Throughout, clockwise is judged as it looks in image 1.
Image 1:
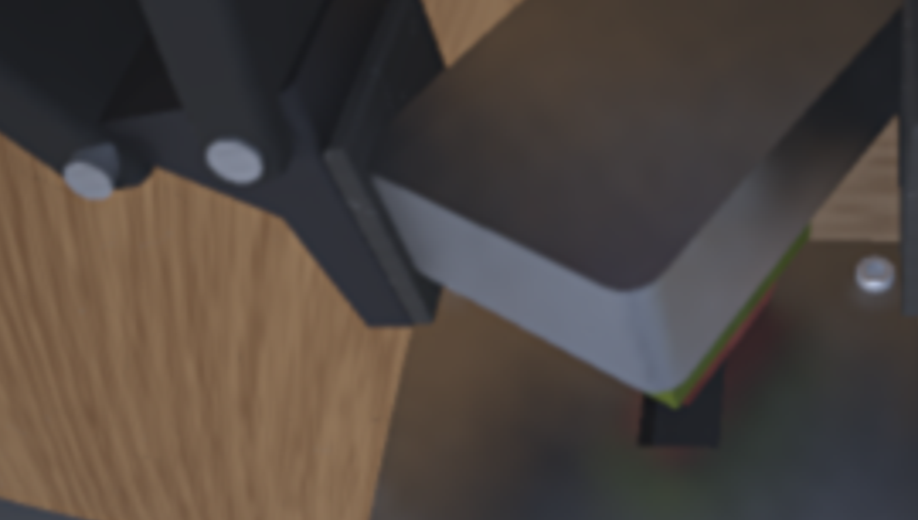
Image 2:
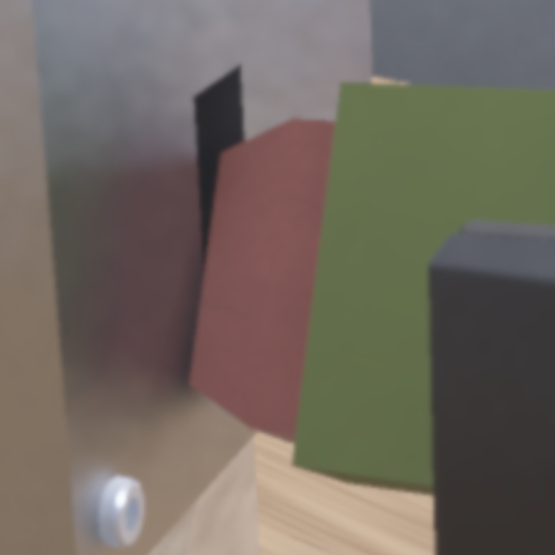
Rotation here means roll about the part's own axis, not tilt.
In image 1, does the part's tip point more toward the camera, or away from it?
away

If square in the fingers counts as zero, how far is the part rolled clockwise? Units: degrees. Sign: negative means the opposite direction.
30

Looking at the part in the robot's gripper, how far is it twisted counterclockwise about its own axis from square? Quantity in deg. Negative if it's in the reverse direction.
-30
